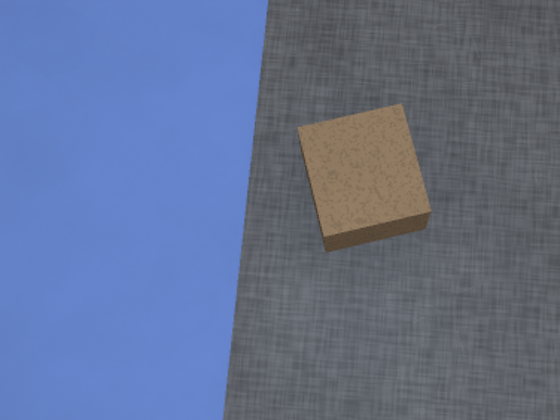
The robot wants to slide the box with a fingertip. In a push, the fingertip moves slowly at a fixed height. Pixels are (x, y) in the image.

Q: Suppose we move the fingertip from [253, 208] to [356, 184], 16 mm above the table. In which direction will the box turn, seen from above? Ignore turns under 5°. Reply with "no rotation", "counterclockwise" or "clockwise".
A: no rotation
